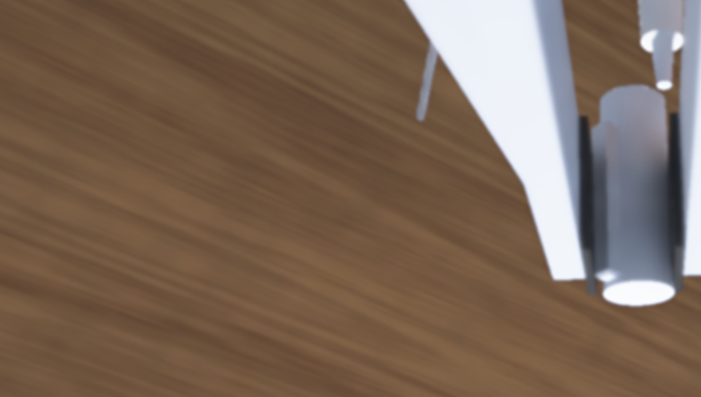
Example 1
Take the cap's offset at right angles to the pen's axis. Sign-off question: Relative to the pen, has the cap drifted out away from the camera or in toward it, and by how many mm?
In toward the camera, 1.5 mm
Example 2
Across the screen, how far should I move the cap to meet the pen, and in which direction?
5.0 mm to the right
